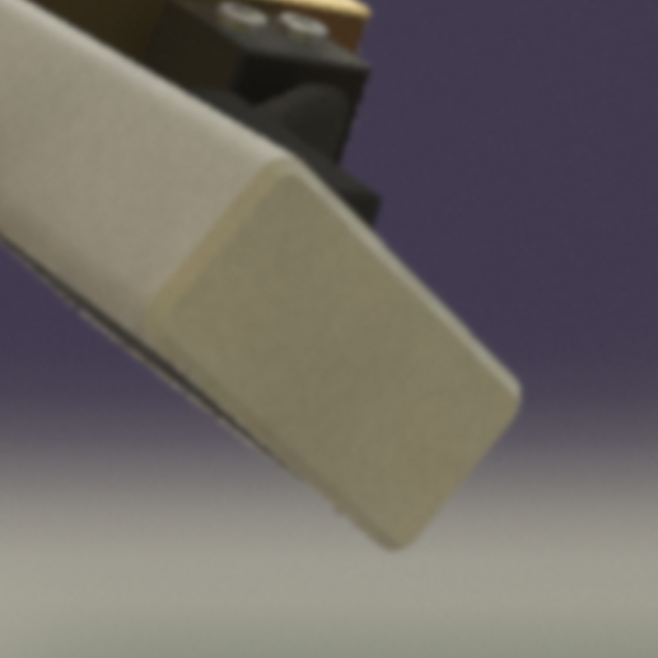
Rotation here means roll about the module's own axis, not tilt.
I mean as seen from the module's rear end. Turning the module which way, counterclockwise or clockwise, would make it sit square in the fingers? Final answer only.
clockwise
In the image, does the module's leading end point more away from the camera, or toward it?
toward
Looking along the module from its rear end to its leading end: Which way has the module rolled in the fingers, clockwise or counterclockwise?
counterclockwise
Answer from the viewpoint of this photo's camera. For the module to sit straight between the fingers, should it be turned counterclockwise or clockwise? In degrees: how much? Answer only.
30 degrees counterclockwise
